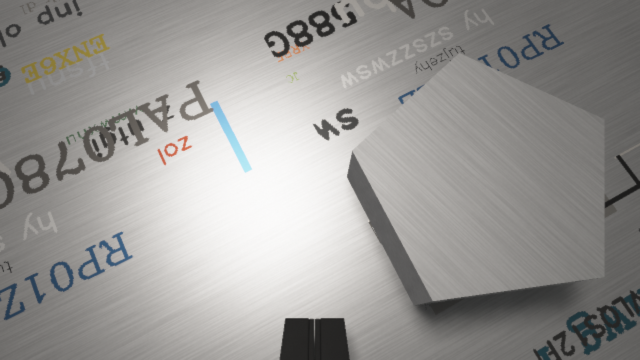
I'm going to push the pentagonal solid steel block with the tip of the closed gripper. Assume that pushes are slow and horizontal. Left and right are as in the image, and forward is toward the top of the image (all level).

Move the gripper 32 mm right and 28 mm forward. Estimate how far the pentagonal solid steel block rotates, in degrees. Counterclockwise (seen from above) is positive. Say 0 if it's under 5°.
0

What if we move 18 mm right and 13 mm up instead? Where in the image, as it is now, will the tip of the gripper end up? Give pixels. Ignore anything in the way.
[390, 336]
